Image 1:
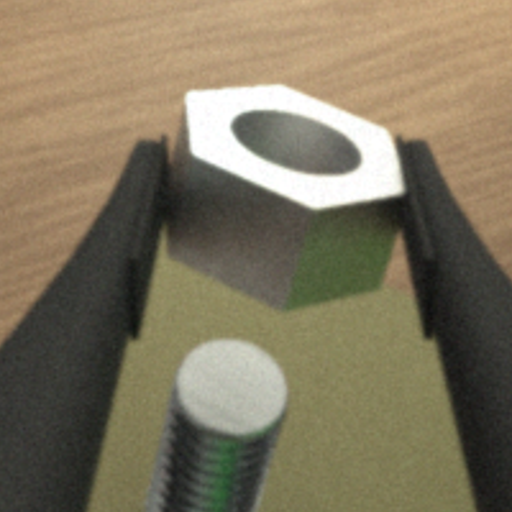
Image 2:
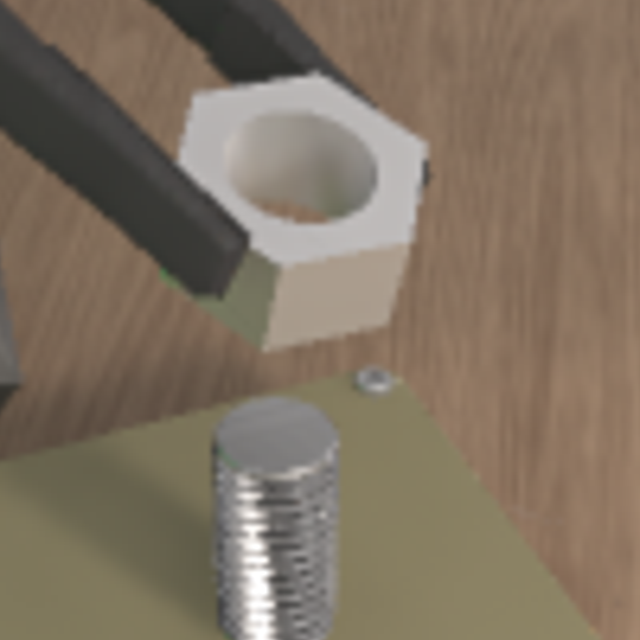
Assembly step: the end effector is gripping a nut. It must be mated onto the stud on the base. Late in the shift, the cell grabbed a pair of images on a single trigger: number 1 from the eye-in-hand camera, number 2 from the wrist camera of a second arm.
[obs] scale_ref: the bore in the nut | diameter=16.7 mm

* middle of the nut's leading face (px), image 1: [267, 239]
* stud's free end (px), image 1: [232, 385]
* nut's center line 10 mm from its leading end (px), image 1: [288, 167]
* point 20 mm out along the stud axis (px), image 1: [260, 280]
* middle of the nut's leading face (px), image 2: [282, 254]
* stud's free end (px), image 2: [275, 434]
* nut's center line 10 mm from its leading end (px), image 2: [295, 190]
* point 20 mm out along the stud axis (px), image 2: [276, 299]
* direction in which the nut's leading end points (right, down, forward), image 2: [-0.13, 0.54, 0.83]
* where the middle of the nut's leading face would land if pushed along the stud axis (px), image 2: [281, 436]
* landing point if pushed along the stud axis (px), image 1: [230, 380]

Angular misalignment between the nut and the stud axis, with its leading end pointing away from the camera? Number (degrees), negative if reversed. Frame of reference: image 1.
-15

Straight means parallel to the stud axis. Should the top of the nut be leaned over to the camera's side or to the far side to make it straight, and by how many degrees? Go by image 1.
To the camera's side, 15 degrees.

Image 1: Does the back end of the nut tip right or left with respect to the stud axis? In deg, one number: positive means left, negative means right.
-1

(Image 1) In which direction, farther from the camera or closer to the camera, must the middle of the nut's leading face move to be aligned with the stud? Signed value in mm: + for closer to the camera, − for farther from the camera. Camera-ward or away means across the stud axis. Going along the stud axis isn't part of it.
1

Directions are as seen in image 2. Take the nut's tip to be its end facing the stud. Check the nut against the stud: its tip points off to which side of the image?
Left

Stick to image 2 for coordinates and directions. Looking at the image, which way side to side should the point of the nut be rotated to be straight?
Right
